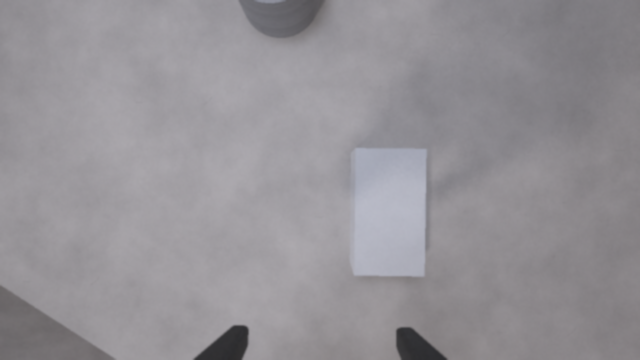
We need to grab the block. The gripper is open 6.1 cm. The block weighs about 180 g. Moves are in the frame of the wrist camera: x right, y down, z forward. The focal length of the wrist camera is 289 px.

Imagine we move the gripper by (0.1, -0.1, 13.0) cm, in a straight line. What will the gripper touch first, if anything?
The block

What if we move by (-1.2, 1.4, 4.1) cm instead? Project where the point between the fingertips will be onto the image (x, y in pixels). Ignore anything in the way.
(299, 322)

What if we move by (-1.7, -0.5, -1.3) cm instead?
(275, 342)

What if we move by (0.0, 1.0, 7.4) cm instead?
(321, 291)

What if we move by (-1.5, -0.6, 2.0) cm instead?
(290, 303)

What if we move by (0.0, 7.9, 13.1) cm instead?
(321, 347)

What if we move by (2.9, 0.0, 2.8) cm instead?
(378, 307)

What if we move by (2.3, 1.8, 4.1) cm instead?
(362, 329)

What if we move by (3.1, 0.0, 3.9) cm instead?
(378, 298)
